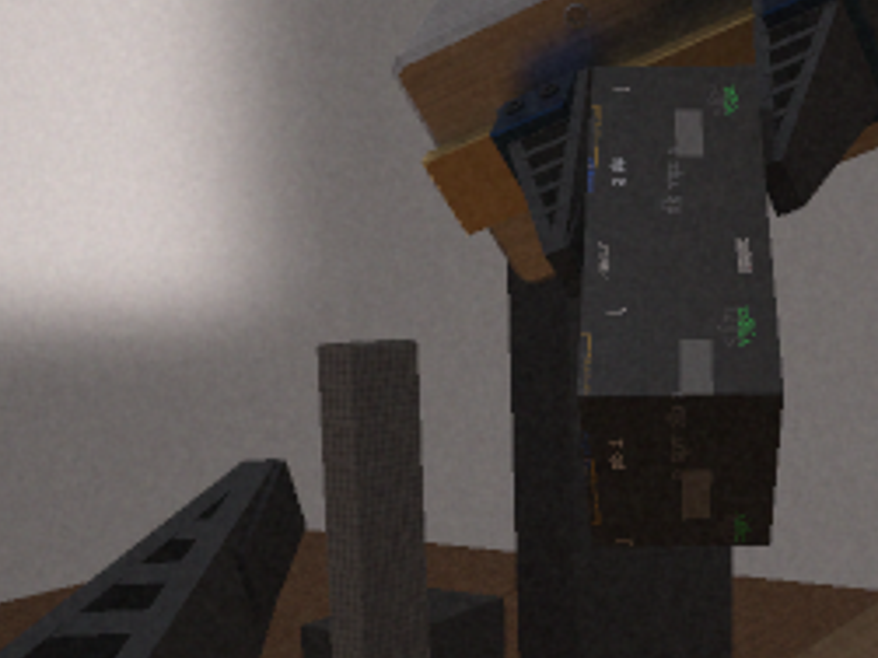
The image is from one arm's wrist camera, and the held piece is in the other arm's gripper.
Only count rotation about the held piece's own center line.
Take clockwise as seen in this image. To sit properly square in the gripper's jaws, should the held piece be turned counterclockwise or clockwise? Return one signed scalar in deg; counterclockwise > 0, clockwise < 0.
+26
